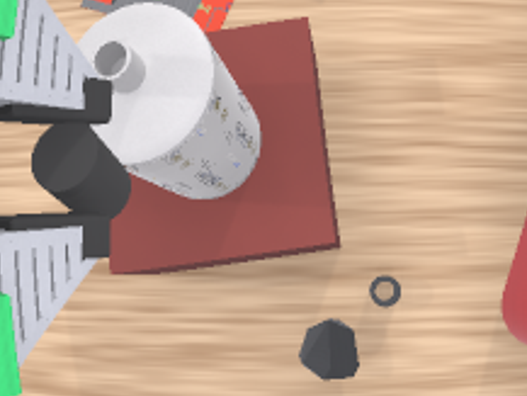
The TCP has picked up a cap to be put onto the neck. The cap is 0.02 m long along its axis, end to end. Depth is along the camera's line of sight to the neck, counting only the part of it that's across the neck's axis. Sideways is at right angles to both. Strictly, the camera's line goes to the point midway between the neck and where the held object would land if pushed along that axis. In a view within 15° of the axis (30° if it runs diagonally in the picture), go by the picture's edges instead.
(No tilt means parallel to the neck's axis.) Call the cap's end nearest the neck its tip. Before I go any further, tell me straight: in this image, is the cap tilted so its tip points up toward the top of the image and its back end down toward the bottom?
No
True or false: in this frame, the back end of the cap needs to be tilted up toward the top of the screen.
False
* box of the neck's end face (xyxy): [90, 37, 130, 80]
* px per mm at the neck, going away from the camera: 3.4
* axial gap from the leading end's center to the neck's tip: 4 mm
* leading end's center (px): (101, 191)
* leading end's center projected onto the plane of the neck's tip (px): (107, 193)
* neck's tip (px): (110, 59)
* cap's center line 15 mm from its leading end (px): (74, 165)
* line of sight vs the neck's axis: 31.0 deg
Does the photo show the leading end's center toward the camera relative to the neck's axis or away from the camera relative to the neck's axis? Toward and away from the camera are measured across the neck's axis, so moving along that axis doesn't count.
toward
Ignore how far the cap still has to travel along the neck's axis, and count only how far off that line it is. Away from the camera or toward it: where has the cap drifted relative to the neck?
Toward it
